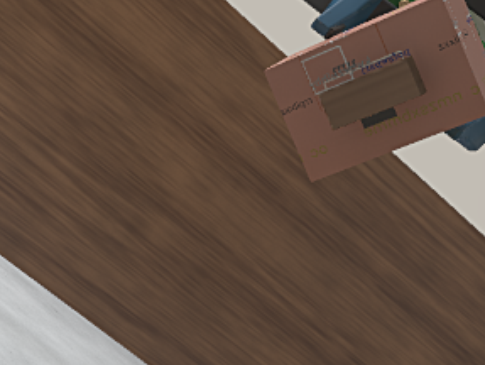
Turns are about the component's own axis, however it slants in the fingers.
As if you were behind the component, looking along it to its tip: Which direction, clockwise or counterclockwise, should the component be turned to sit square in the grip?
Clockwise
